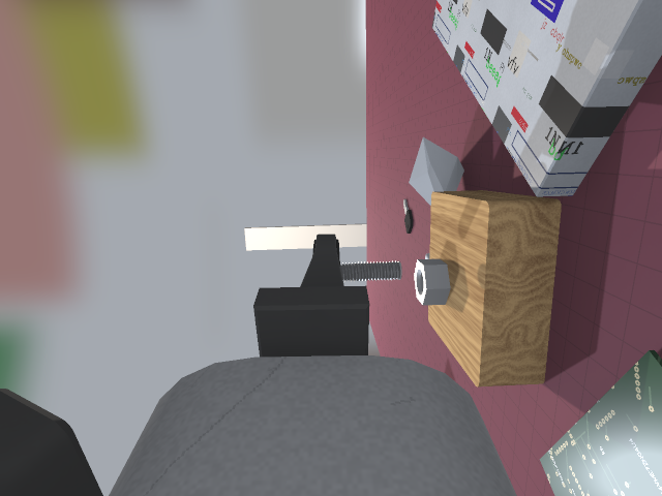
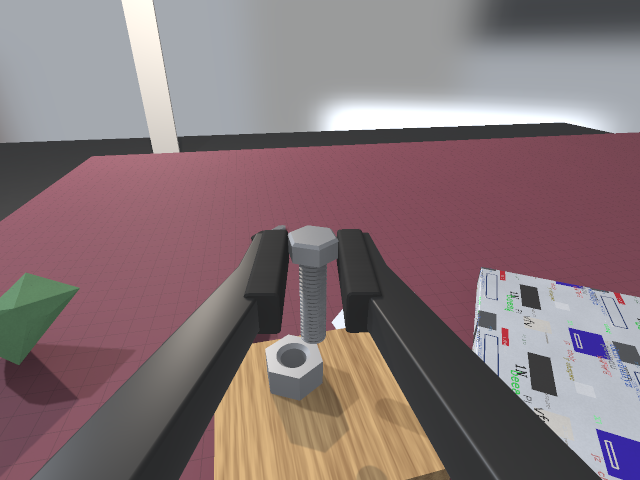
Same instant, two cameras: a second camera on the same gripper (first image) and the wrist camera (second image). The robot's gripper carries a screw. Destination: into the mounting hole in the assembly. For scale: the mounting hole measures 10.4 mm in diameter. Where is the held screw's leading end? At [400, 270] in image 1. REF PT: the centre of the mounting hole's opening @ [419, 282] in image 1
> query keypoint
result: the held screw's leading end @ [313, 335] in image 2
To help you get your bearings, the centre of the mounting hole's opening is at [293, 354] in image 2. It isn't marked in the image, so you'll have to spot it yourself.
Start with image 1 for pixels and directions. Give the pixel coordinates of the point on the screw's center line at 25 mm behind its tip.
[351, 272]

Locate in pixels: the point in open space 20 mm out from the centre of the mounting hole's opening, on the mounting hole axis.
[381, 283]

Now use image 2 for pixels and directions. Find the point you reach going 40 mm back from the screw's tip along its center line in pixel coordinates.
[312, 244]

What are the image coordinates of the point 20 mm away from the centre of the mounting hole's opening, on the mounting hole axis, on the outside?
[291, 315]

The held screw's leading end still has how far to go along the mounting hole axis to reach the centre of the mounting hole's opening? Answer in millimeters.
11 mm

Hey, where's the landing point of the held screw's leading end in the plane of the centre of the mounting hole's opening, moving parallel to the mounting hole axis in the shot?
[313, 357]

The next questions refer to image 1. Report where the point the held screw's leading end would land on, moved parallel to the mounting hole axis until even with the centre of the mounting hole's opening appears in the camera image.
[421, 269]

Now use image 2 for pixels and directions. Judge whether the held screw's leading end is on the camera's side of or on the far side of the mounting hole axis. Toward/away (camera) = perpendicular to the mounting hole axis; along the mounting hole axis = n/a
camera's side

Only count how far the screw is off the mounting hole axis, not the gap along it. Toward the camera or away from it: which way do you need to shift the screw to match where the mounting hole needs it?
Away

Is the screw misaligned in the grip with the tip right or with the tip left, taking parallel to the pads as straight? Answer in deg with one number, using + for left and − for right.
0
